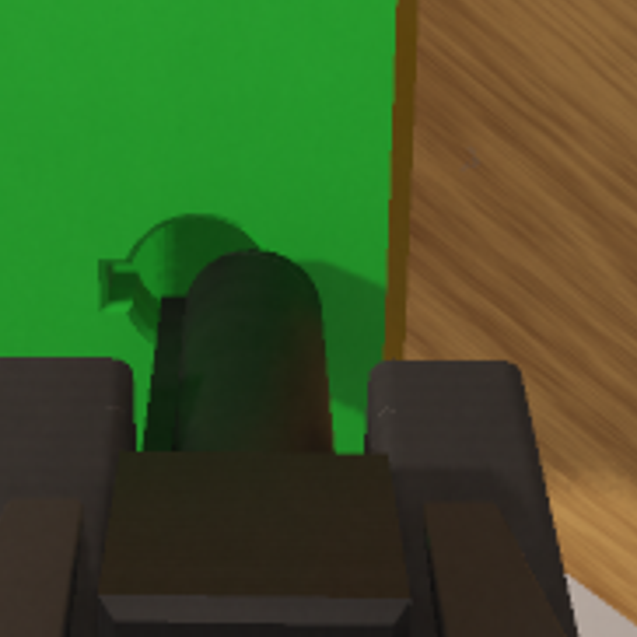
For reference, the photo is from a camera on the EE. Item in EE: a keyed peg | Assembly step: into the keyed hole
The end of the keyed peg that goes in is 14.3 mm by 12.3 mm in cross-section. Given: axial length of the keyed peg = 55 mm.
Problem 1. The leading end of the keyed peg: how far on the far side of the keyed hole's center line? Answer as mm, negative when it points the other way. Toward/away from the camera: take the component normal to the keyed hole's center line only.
+1.0
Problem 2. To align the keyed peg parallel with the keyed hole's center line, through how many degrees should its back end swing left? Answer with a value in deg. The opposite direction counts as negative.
0
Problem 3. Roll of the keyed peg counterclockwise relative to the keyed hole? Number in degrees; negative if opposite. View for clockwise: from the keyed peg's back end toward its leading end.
0
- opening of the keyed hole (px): (200, 287)
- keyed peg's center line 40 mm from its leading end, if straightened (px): (255, 576)
